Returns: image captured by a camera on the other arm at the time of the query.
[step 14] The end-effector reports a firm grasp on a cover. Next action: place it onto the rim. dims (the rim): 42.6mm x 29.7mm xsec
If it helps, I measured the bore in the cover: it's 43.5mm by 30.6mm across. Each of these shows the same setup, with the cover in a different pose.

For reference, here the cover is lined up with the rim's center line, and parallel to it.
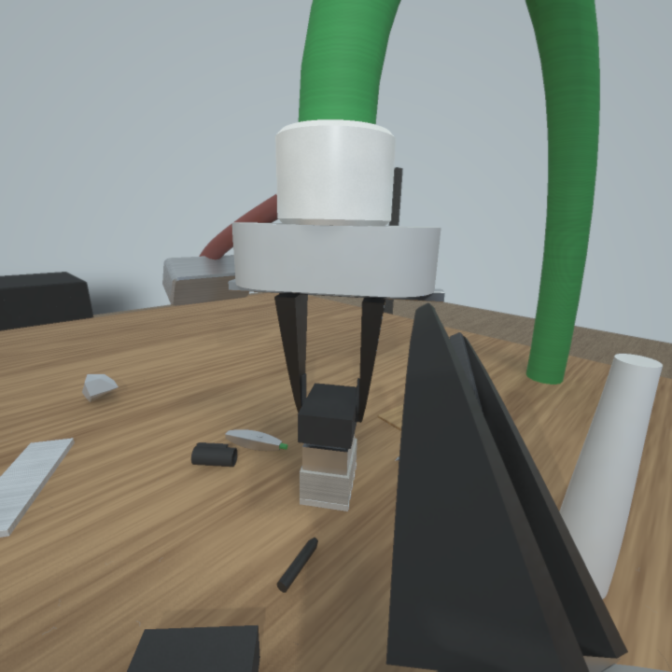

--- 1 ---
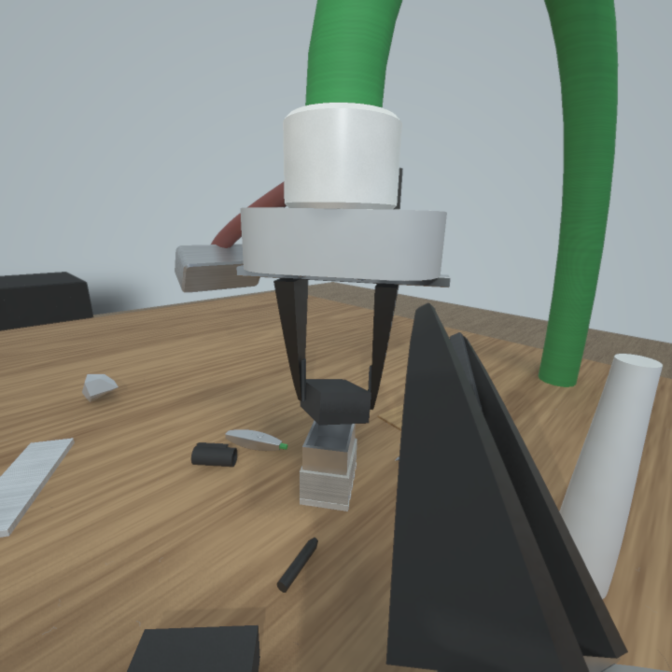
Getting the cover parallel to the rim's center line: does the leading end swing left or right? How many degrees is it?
Right, 2.8°

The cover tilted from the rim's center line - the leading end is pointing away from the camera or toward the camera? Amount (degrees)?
Toward, 14.9°

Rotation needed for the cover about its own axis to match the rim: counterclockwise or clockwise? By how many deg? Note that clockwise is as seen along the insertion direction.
Clockwise, 29.1°

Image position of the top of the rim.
(330, 431)

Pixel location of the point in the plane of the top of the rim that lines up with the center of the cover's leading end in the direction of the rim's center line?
(331, 429)

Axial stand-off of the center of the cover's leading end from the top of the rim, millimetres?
12.0 mm

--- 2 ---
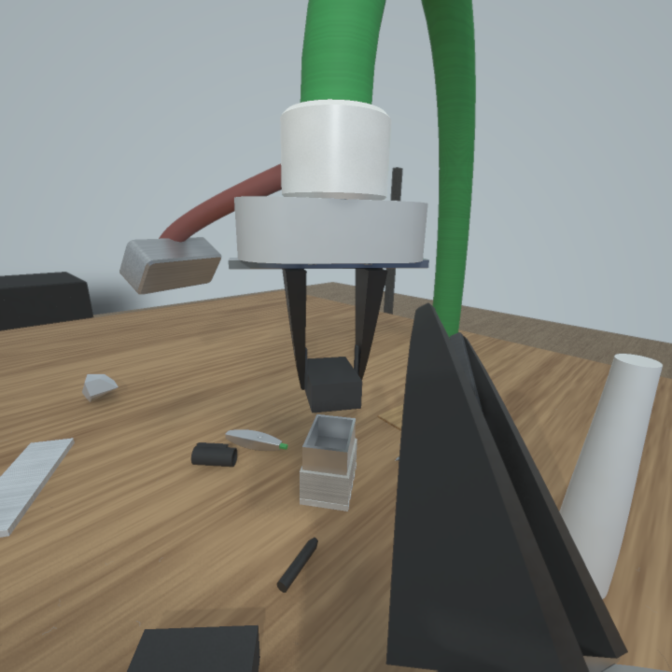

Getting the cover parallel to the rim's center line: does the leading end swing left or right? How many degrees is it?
0.0°

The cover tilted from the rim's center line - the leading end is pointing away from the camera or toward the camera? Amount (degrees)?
Away, 0.2°

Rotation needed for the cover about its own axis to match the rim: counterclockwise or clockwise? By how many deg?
Clockwise, 22.4°

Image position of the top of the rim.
(330, 431)

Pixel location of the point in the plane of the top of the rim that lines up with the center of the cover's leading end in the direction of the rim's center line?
(329, 416)

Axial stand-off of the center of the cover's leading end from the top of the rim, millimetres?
18.0 mm

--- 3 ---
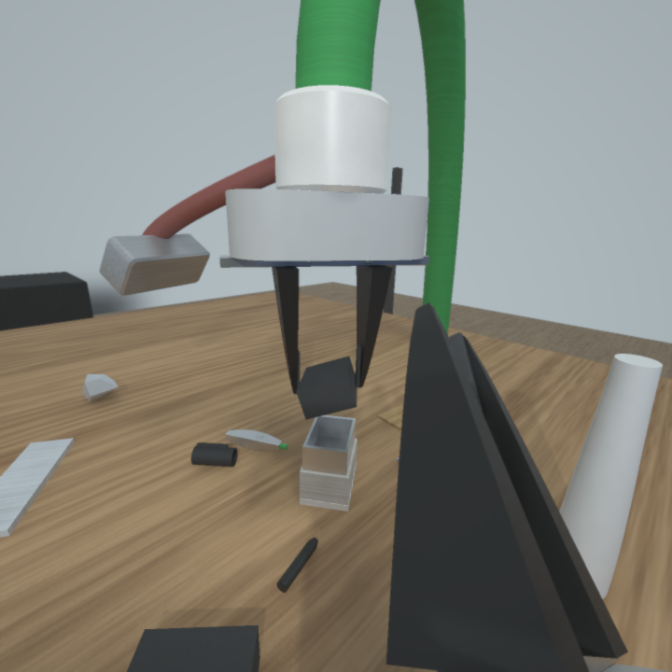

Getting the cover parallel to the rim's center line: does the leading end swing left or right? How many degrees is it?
Left, 17.8°

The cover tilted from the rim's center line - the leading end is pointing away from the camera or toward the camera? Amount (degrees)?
Toward, 4.6°

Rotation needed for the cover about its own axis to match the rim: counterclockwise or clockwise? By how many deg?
Clockwise, 7.0°

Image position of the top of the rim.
(330, 431)

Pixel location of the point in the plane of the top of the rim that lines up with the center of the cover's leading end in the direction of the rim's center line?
(332, 424)

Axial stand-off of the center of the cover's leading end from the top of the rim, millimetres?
20.7 mm

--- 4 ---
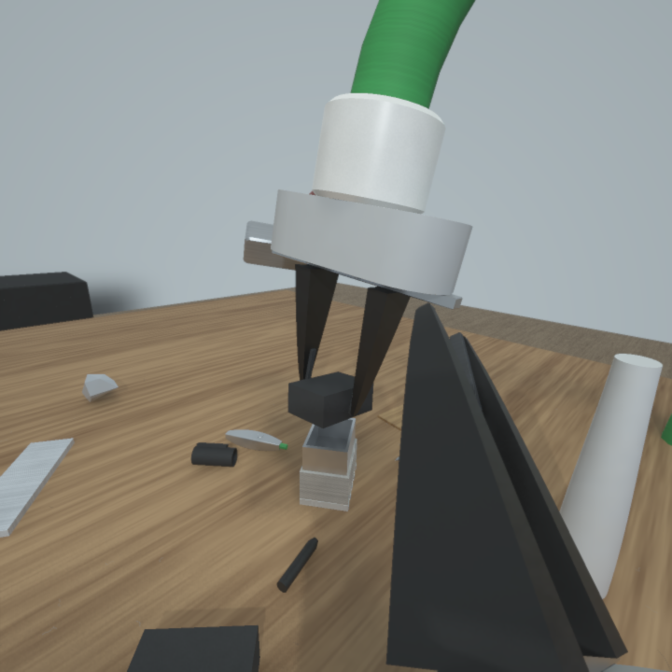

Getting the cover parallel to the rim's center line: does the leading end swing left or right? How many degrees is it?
Right, 1.0°

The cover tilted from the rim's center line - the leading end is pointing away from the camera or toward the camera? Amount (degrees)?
Toward, 8.0°

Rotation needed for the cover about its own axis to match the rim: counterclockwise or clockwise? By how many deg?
Counterclockwise, 35.0°

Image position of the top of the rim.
(330, 431)

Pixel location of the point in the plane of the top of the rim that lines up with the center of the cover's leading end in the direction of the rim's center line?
(330, 431)

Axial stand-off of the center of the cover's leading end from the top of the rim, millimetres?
15.9 mm

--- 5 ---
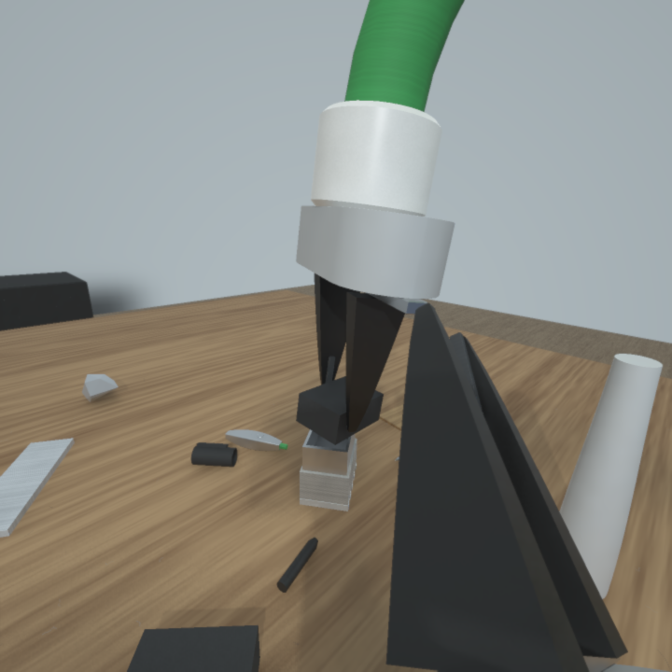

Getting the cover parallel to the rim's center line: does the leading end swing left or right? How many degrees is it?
Right, 6.3°

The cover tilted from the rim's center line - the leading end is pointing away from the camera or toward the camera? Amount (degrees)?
Toward, 0.3°

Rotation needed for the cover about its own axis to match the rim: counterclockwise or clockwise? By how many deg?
Counterclockwise, 30.6°

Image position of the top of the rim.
(330, 431)

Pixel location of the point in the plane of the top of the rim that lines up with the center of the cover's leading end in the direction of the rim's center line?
(338, 435)

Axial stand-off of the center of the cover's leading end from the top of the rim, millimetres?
11.4 mm

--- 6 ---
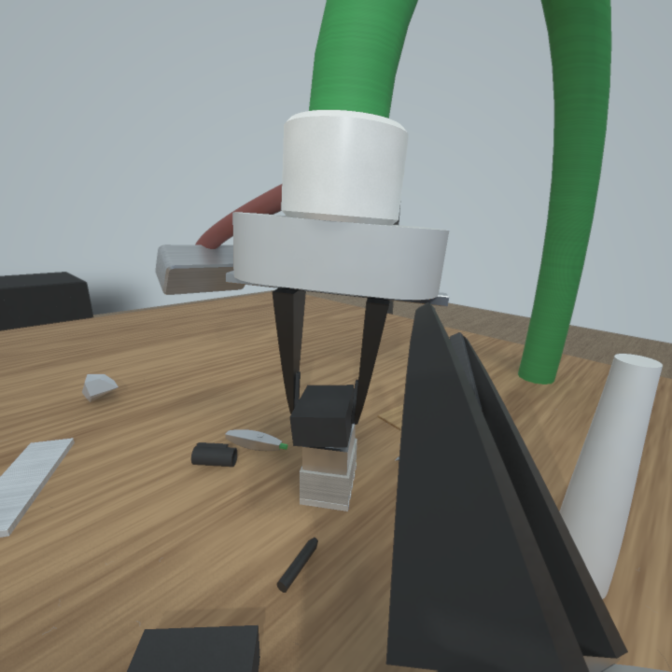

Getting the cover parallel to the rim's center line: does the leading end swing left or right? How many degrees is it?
Left, 5.5°

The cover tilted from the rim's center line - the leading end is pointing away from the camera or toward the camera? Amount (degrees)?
Toward, 1.4°

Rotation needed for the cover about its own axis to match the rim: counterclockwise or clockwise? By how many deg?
Clockwise, 0.9°

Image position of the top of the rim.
(330, 431)

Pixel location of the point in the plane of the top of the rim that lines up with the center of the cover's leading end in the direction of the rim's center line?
(326, 435)

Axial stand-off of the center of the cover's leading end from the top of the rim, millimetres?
6.8 mm

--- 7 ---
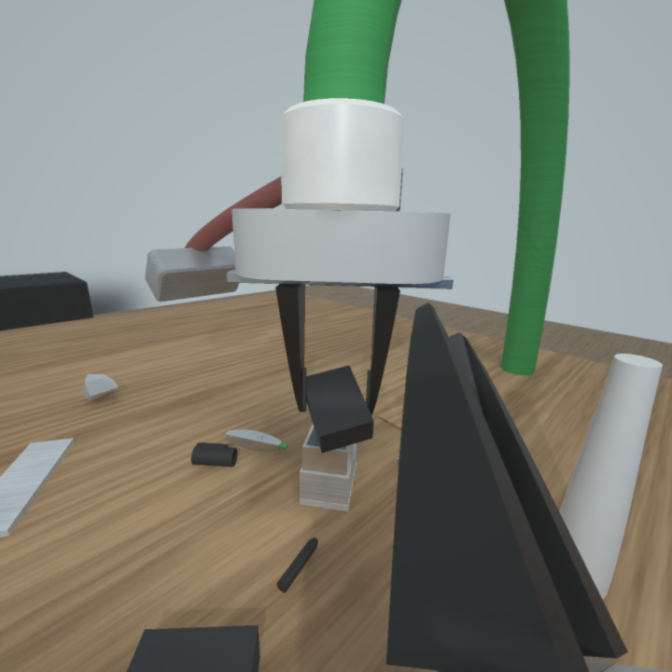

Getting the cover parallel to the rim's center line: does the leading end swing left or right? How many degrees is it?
Left, 2.9°

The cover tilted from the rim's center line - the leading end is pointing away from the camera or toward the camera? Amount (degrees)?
Away, 26.8°

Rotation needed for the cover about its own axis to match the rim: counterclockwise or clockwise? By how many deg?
Clockwise, 26.4°

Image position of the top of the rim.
(330, 431)

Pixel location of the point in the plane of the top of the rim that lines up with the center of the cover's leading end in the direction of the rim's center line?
(336, 433)

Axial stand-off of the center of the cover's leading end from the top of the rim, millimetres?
13.5 mm
